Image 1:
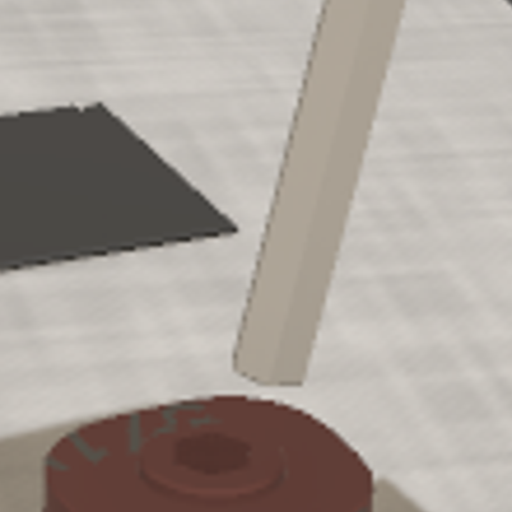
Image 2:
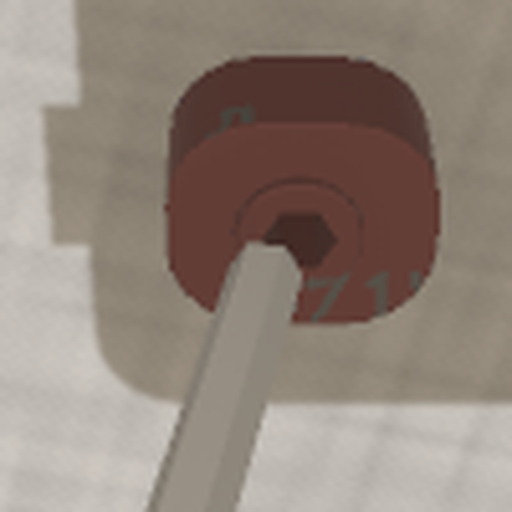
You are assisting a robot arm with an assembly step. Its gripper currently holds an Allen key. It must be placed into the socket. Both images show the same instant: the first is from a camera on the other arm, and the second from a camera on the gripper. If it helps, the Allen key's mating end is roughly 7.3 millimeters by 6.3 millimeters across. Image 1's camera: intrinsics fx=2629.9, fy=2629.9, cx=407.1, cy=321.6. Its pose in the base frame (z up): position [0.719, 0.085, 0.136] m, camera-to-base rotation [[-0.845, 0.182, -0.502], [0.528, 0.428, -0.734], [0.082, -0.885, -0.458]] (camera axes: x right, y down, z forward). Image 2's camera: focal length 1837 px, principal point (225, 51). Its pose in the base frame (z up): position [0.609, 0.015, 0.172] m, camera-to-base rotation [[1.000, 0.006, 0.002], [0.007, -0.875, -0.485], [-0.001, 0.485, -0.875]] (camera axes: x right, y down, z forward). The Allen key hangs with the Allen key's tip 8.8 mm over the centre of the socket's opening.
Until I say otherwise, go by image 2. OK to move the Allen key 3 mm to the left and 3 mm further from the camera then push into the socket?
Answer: Not yet. That move goes the wrong way. Tilt the Allen key's rear end 11° to the right, pivoting on its tip. Shift the Allen key 3 mm to the right and 3 mm further from the camera. Then guide it straight in.
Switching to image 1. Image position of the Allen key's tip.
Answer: (267, 373)
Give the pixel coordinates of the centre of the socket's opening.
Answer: (212, 453)
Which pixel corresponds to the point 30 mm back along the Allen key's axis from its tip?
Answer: (349, 56)
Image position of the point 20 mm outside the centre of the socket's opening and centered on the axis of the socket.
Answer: (223, 254)
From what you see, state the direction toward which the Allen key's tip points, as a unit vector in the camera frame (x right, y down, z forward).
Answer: [-0.25, 0.90, 0.36]
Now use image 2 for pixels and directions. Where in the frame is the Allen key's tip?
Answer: (267, 269)
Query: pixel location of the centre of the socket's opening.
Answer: (299, 240)
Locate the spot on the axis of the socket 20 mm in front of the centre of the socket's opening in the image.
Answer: (306, 363)
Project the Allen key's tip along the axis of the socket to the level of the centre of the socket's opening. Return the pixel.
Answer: (265, 218)
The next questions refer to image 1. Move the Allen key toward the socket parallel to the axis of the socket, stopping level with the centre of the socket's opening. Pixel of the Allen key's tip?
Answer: (261, 459)
